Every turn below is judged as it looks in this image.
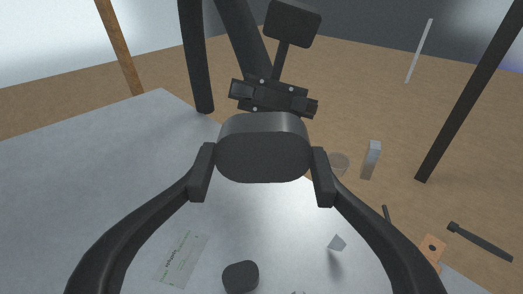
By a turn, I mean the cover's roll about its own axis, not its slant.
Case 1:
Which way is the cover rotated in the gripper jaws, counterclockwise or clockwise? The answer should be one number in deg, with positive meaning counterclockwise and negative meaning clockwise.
5
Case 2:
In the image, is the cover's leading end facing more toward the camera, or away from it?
away
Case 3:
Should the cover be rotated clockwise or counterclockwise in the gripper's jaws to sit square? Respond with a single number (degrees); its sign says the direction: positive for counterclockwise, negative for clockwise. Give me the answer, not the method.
-5
